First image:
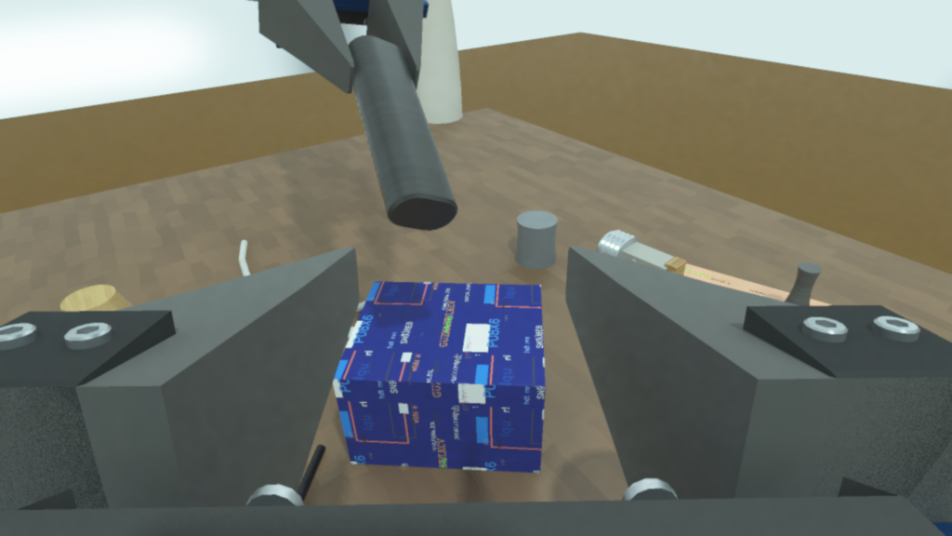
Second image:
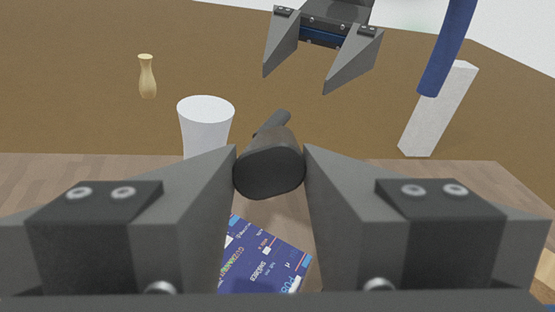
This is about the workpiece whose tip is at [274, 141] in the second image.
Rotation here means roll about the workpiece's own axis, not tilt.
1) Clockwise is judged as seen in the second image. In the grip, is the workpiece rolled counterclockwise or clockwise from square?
Counterclockwise
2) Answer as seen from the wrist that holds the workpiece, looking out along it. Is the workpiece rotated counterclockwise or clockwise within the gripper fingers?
Counterclockwise
